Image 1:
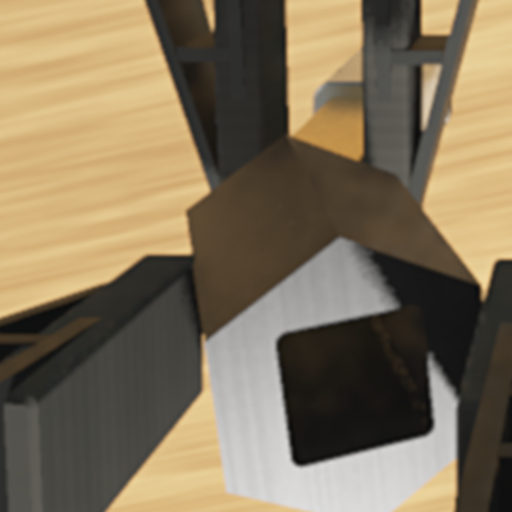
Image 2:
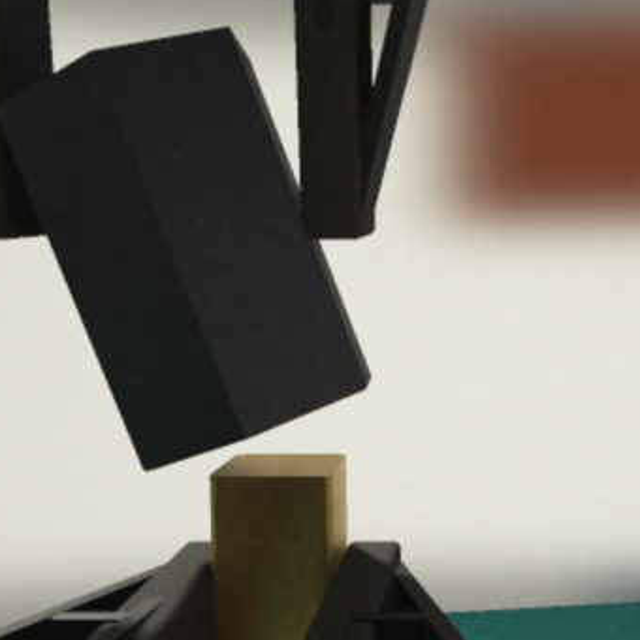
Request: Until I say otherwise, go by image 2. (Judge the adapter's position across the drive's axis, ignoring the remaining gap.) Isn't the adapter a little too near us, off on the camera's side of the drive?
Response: No
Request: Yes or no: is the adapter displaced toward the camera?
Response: No
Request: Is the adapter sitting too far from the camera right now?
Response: Yes
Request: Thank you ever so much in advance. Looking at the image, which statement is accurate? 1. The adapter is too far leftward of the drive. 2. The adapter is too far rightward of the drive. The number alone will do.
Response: 1
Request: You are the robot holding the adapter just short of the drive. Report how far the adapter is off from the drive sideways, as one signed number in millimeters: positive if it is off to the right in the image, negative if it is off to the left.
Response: -1.5 mm
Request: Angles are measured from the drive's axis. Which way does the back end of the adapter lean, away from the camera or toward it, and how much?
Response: Away from the camera, 4.9 degrees.
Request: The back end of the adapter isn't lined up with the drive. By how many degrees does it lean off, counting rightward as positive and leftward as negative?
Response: -19.8°
